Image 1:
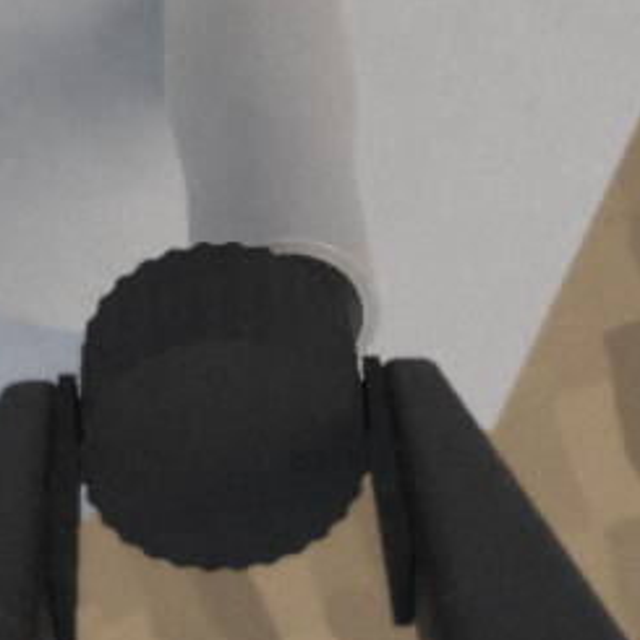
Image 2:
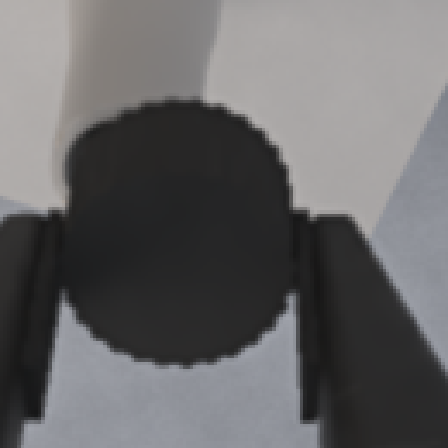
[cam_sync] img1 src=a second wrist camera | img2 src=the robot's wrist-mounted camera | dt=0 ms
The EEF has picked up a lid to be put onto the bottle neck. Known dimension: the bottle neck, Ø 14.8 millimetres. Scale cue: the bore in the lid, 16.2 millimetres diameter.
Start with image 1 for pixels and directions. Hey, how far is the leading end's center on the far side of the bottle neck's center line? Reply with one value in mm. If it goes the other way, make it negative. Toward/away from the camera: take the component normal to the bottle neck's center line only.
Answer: 0.0

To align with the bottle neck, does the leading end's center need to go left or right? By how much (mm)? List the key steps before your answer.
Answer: Leading end at (218, 357), bottle neck at (286, 319)
Gap along the axis ≈ 4.6 mm
Pushed straight on, it lands at (216, 324)
Its miss has a component of 70.0 px left
Scale that way ≈ 12.75 px/mm
Offset = 70.0 / 12.75 = 5.5 mm
So: Right, 5.5 mm
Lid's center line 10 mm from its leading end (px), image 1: (223, 435)
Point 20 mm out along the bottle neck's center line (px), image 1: (303, 475)
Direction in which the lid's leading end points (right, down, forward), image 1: [-0.05, -0.55, 0.83]
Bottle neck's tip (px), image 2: (126, 172)
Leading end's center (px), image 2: (181, 196)
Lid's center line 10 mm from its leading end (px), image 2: (178, 255)
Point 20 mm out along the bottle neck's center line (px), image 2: (113, 291)
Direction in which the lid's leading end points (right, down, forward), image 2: [0.00, -0.58, 0.81]
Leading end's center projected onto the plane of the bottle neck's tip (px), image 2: (182, 171)
